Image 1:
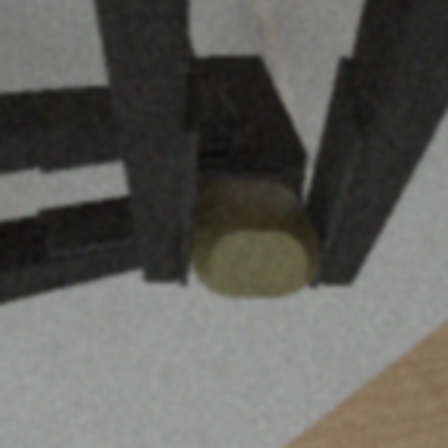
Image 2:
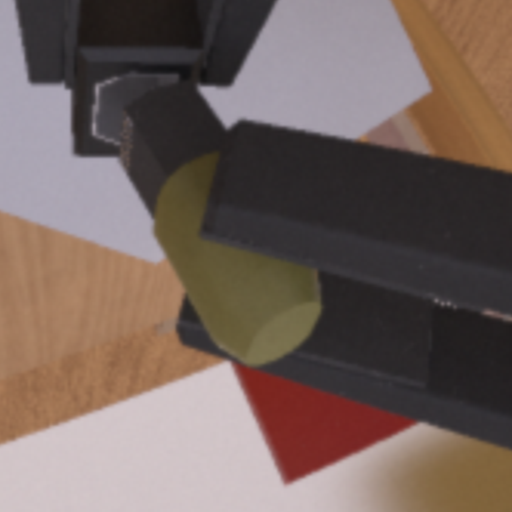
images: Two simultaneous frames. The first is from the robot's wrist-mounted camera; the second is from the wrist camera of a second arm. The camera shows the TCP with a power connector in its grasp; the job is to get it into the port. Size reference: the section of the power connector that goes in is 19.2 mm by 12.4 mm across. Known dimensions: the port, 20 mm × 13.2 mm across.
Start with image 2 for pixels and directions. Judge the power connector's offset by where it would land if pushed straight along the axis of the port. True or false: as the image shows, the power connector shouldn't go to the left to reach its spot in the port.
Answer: False
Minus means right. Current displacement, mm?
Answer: -3 mm
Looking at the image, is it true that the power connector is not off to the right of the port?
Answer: No
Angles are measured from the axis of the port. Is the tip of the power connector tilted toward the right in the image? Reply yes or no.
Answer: no
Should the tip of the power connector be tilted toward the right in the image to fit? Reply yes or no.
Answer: yes
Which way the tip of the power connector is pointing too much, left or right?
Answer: It points too much to the left.
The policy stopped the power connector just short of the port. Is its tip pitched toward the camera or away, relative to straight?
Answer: Its tip is pitched away from the camera.
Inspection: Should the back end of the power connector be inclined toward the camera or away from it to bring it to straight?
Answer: The back end should be inclined 4° away from the camera.
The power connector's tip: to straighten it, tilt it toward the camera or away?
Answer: Toward, by 4°.
